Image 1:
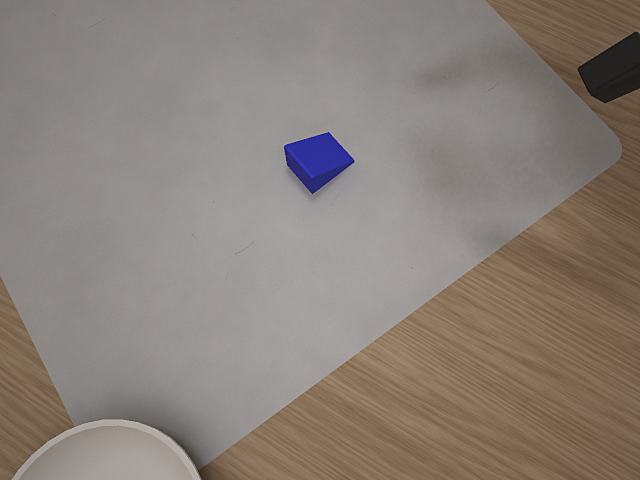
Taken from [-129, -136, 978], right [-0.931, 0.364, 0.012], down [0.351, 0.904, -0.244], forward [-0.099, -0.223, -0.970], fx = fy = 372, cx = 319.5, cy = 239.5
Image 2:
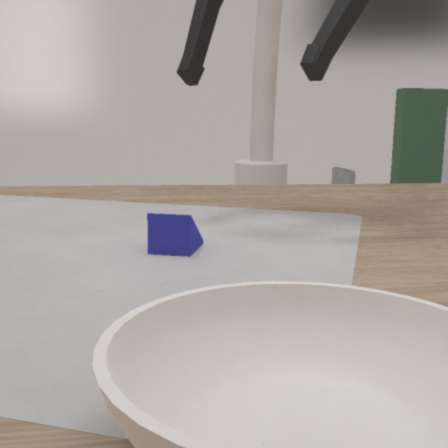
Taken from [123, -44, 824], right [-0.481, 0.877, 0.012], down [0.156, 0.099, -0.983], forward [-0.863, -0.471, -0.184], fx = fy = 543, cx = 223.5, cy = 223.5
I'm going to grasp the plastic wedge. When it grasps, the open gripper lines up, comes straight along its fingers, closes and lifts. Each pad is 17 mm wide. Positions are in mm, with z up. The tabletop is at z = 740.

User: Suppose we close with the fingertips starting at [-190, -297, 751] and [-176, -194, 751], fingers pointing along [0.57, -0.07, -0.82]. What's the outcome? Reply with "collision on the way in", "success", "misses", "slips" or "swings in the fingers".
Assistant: slips
